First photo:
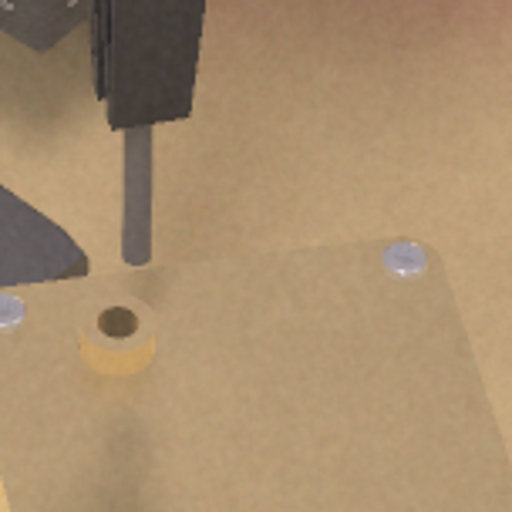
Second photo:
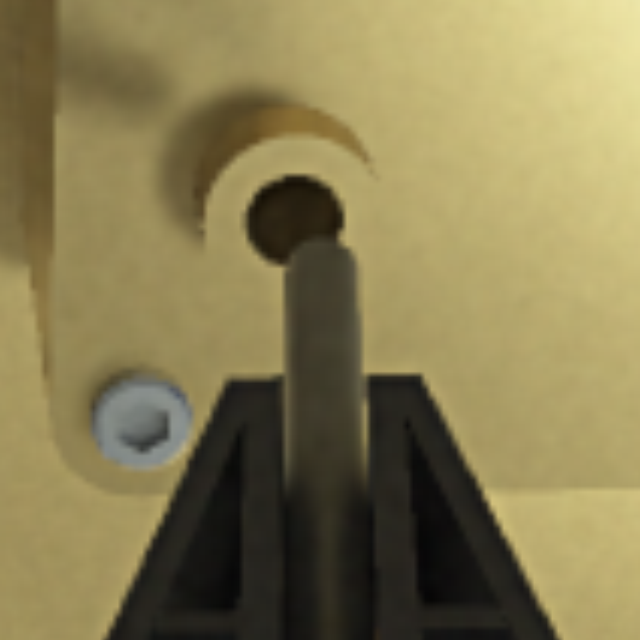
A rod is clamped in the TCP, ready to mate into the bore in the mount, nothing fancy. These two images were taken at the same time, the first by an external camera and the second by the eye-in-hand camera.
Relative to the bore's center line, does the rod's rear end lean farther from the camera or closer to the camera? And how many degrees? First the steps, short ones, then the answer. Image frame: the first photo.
Tip at (136, 256)
20 mm back along its center line: (137, 139)
If it were straight, that would be at (142, 152)
The difference has a component of 12.7 px farther from the camera
At about 5.5 px/mm, that's 12.7 / 5.5 = 2.3 mm
Its rear end leans asin(2.3 / 20) = 7° that way, so its tip points closer to the camera
Answer: 7° farther
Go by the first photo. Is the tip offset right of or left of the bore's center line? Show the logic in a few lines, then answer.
Tip at (136, 256), bore at (118, 322)
Gap along the axis ≈ 12.7 mm
Pushed straight in, it lands at (133, 319)
Its miss has a component of 15.1 px right
Scale that way ≈ 7.34 px/mm
Offset = 15.1 / 7.34 = 2.1 mm
Answer: Right
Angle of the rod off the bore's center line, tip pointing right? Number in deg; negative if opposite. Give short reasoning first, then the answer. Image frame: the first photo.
Tip at (136, 256)
20 mm back along its center line: (137, 139)
If it were straight, that would be at (142, 152)
The difference has a component of 4.9 px left
At about 7.65 px/mm, that's 4.9 / 7.65 = 0.6 mm
Its rear end leans asin(0.6 / 20) = 2° that way, so its tip points right
Answer: 2
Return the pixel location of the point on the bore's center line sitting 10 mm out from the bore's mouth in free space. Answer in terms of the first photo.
(120, 272)
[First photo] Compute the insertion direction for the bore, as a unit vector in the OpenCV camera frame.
[-0.02, 0.62, 0.78]
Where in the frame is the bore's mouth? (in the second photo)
(294, 221)
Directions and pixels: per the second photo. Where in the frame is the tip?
(322, 272)
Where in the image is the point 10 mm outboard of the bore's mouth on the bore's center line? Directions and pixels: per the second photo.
(316, 289)
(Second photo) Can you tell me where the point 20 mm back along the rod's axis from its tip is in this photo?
(325, 431)
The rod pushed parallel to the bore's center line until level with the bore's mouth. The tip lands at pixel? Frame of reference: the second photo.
(293, 186)
